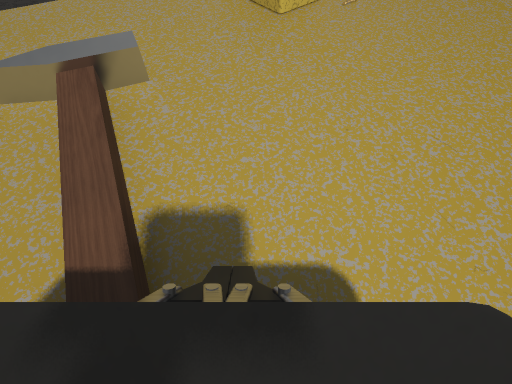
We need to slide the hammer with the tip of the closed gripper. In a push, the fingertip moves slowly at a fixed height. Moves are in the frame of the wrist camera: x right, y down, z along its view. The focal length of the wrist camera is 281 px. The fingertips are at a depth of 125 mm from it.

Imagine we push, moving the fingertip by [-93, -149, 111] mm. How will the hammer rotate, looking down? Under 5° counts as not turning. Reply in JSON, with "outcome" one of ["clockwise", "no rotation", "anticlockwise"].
{"outcome": "anticlockwise"}

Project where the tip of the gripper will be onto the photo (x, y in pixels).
[132, 58]
